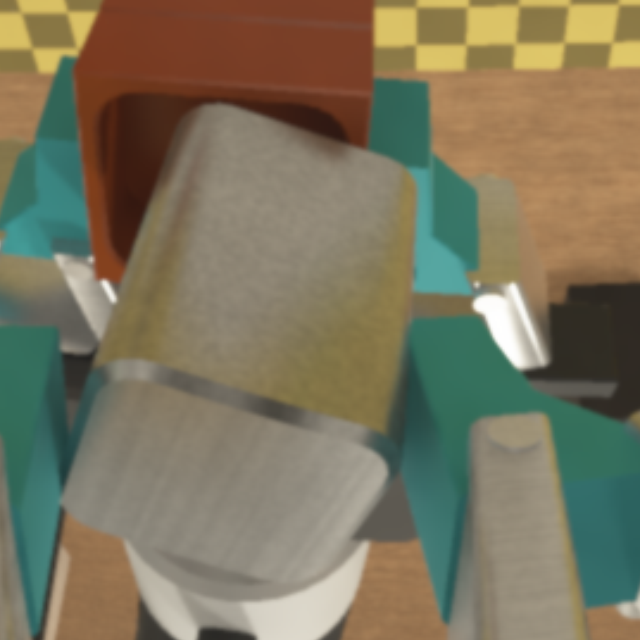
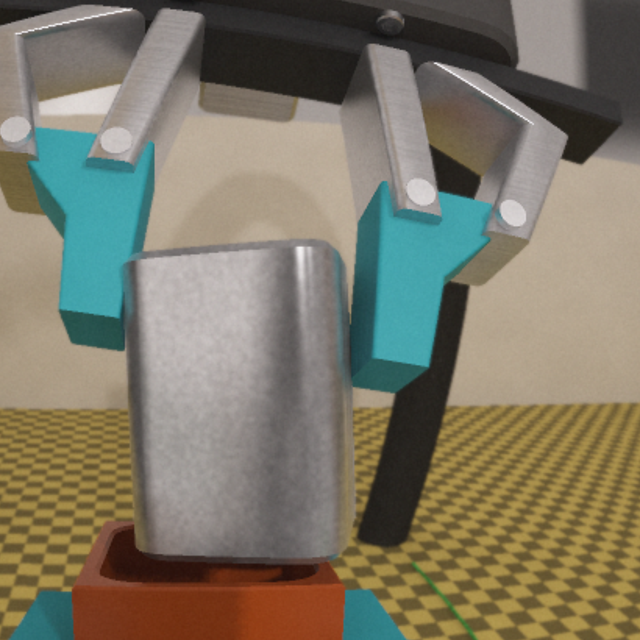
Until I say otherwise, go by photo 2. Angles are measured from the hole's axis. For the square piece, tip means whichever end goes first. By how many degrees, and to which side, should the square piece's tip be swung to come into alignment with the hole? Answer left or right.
3 degrees, left
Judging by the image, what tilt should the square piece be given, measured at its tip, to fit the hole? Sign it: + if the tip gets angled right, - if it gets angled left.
-3°
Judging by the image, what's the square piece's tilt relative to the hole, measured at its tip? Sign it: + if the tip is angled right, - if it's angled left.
3°
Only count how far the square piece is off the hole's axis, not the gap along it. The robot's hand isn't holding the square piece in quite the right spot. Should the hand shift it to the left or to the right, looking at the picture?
It should shift it to the left.
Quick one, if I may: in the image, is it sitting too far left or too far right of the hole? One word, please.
right
